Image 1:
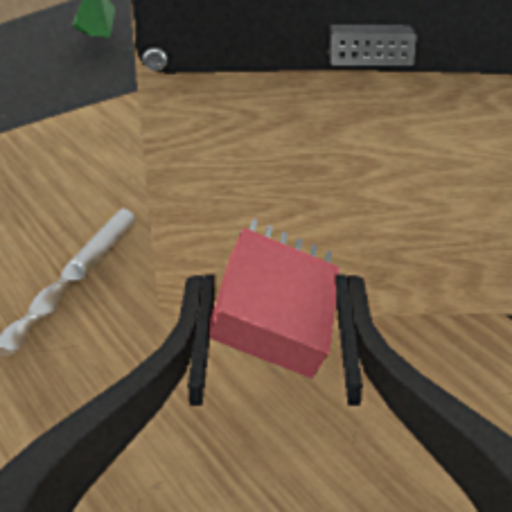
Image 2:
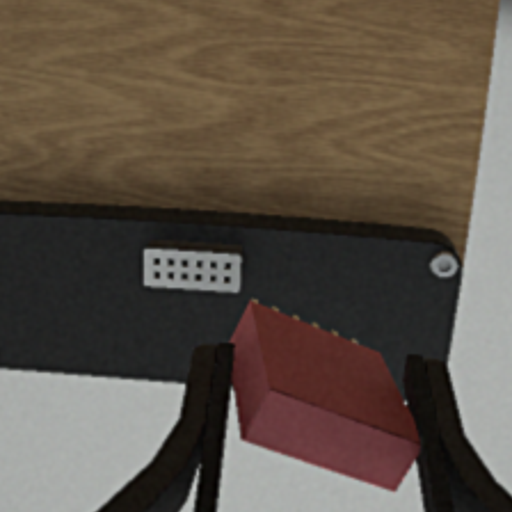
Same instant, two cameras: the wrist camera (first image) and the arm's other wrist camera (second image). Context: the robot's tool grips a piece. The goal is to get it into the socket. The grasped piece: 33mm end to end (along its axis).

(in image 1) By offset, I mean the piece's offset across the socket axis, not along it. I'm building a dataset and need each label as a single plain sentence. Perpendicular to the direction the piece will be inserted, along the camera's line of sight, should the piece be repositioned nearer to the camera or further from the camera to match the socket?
It should be repositioned nearer to the camera.
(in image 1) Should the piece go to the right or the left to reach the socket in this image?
The right
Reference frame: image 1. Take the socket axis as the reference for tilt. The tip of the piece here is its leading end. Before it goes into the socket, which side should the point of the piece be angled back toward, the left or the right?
It should be angled back toward the left.
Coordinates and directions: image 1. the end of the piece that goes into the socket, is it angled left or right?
right
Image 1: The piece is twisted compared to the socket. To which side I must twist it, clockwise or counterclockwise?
Counterclockwise
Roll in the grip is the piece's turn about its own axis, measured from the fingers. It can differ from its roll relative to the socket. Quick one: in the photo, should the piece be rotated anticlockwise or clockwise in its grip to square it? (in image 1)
It should be rotated anticlockwise in its grip.
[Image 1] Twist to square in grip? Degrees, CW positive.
-22.3°
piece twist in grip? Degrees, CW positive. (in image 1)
+22.3°
